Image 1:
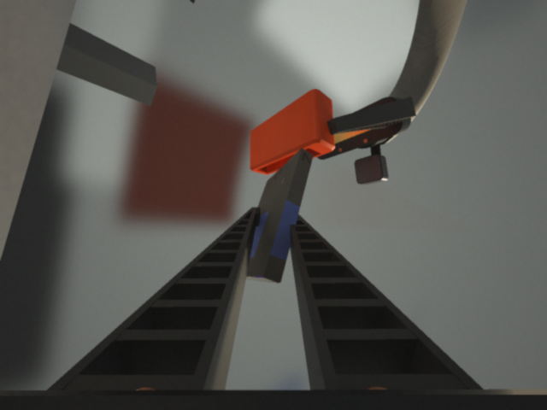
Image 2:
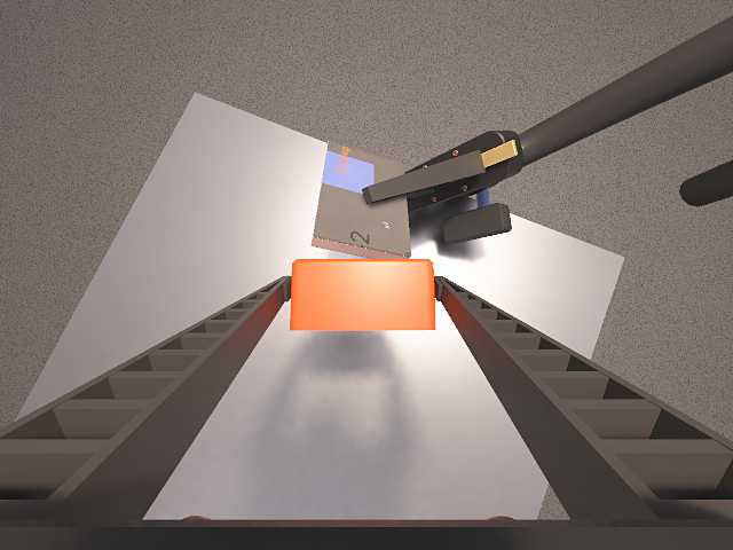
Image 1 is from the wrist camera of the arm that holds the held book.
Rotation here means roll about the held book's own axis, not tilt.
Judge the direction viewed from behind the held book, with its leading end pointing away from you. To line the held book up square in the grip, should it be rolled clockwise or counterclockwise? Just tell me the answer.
counterclockwise
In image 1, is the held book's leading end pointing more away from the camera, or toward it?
away
